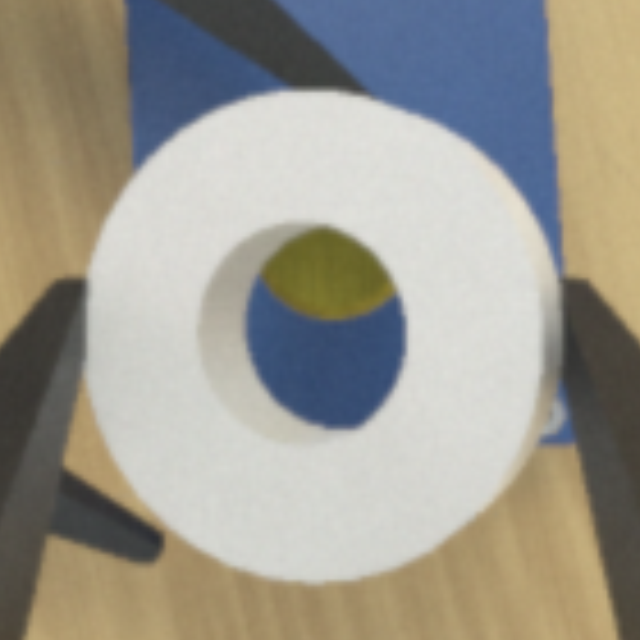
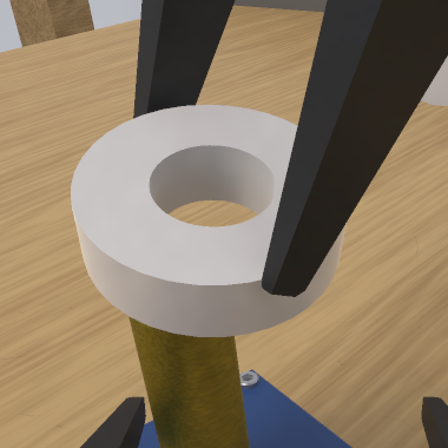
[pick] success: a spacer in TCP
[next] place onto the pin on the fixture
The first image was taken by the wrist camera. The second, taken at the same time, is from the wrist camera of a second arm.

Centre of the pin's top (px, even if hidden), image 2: (176, 292)
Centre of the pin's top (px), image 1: (333, 235)
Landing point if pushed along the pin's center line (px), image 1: (338, 319)
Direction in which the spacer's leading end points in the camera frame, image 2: [-0.07, 0.63, 0.78]
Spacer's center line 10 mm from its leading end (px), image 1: (312, 330)
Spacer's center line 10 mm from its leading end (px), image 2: (213, 200)
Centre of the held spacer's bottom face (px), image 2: (213, 238)
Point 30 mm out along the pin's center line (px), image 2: (149, 149)
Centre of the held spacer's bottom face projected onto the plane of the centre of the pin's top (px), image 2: (218, 274)
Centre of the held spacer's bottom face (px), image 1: (339, 326)
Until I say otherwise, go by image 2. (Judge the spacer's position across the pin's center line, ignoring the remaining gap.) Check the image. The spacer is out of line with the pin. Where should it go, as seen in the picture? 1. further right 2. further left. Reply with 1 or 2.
2
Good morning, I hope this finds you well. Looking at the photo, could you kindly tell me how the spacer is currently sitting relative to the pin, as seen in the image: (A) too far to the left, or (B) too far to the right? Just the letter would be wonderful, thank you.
B
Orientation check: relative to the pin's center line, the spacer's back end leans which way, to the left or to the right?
Right
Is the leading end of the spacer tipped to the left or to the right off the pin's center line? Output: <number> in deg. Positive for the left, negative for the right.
+5
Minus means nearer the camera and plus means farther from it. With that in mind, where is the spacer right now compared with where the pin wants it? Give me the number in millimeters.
+5 mm
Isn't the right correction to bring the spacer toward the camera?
Yes
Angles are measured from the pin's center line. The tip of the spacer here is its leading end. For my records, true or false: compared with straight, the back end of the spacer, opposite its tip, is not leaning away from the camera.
True
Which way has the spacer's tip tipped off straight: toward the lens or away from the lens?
Away from the lens, by 18°.
